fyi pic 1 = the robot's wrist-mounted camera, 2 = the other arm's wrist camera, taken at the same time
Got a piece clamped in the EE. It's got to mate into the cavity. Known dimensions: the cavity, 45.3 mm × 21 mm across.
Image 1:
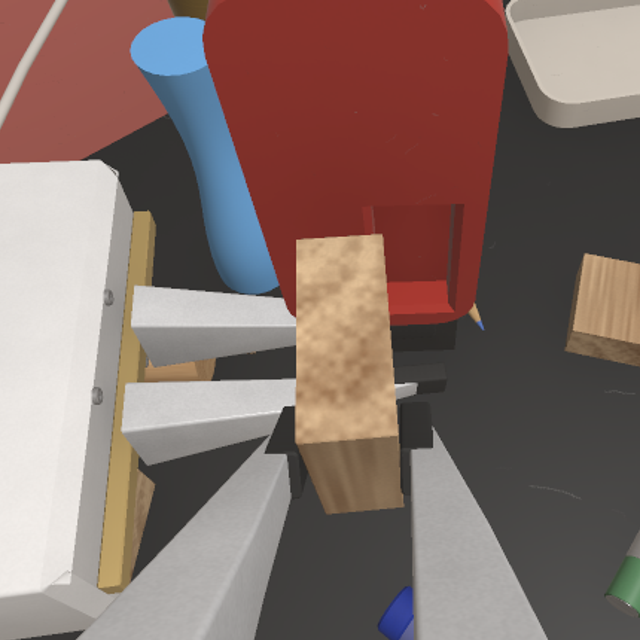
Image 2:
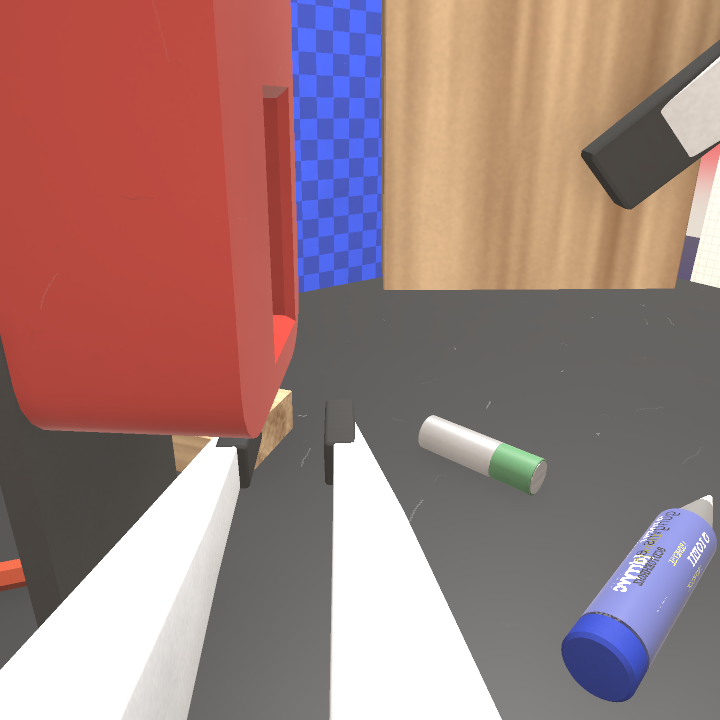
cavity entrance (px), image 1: [414, 265]
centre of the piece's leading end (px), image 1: [349, 294]
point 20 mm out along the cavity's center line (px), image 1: [417, 327]
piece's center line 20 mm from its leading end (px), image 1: [352, 366]
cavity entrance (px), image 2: [281, 224]
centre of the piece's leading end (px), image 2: [382, 145]
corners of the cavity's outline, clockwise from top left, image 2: [265, 98], [286, 98], [293, 315], [276, 351]
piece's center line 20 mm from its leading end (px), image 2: [507, 144]
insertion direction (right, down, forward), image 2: [-1.00, -0.04, 0.04]
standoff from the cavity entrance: 19.7 mm
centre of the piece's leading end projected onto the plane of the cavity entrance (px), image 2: [260, 142]
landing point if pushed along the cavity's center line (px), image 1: [349, 229]
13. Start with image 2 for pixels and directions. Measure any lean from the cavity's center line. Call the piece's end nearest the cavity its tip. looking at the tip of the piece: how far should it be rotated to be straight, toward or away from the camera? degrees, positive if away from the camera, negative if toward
+2°
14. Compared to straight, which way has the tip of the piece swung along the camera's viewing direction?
Toward the camera
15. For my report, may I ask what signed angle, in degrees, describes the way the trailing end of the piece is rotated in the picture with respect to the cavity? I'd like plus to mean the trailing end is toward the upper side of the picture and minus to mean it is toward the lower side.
+2°
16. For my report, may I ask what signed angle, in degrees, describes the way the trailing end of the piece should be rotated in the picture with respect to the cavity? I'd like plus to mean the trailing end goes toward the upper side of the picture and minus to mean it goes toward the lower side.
-2°
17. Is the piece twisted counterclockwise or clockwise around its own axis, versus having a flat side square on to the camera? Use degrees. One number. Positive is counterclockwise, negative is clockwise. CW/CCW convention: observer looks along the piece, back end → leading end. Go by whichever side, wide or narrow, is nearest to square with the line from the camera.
4
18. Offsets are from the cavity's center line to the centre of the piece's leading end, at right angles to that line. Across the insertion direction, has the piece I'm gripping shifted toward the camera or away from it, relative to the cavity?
It has shifted toward the camera.
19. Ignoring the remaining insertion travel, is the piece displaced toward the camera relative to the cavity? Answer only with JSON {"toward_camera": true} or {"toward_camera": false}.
{"toward_camera": true}
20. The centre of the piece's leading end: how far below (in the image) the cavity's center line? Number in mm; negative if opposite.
-13.8
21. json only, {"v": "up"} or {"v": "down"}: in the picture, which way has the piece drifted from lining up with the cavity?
{"v": "up"}
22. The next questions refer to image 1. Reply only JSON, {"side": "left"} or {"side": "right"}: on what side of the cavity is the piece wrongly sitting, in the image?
{"side": "left"}
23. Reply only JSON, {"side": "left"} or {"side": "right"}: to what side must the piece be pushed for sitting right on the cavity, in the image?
{"side": "right"}
